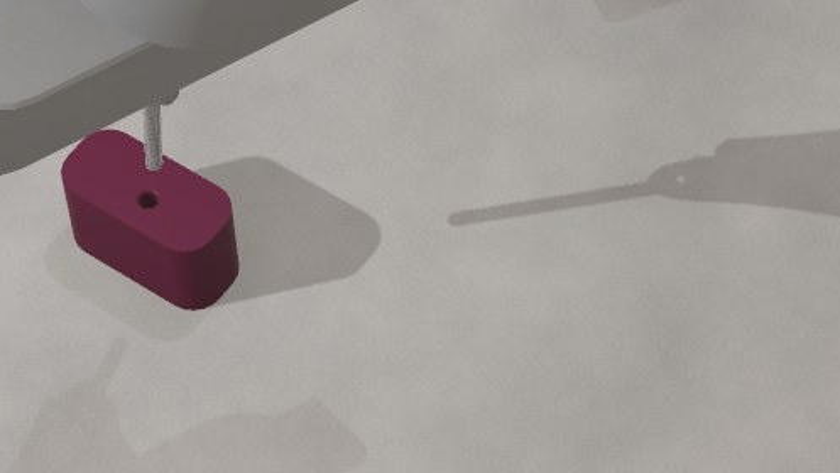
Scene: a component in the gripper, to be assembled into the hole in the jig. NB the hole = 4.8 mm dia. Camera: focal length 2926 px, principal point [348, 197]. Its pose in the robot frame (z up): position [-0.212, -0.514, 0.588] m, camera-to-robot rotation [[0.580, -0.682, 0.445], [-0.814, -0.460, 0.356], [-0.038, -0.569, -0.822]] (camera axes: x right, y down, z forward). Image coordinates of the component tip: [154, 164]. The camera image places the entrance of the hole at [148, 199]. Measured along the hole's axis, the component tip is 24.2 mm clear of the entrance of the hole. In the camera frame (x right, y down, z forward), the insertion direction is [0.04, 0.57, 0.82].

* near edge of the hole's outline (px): [149, 207]
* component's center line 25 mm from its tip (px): [151, 107]
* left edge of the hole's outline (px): [138, 201]
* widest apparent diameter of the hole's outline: 20 px
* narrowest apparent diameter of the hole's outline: 16 px
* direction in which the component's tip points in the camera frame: [-0.04, 0.49, 0.87]
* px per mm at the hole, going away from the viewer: 3.5
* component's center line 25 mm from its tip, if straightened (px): [143, 98]
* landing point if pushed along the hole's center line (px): [163, 223]
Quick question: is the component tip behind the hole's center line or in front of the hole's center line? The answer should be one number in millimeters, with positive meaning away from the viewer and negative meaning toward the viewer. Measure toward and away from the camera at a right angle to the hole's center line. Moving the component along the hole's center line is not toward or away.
-8
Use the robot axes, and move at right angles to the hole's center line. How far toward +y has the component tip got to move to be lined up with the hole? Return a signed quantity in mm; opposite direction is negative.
7
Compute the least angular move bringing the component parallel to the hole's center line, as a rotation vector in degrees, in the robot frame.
[-7, 2, 0]
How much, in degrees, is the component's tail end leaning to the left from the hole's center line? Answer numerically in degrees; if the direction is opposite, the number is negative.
-3.3
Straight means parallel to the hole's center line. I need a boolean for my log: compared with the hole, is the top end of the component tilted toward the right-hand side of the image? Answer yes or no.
yes
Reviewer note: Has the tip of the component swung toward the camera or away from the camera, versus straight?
The tip has swung 6.3° away from the camera.
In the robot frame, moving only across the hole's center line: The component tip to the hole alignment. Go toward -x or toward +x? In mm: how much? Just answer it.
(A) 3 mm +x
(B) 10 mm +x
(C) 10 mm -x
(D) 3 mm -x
A
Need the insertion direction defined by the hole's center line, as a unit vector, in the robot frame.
[0.00, 0.00, -1.00]
